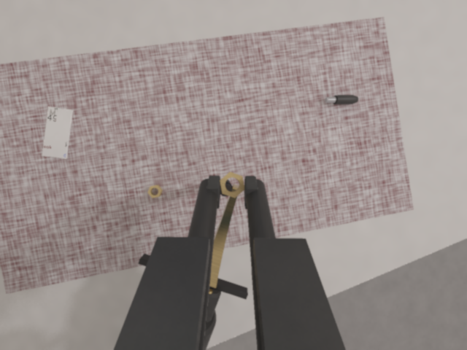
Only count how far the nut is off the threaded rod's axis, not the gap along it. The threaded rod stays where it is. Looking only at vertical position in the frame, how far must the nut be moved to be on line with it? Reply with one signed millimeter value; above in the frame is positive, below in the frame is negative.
-4 mm
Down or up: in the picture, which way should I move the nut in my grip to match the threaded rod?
down
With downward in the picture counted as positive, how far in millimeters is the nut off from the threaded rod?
-4 mm
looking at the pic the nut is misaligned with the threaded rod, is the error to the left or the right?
to the right
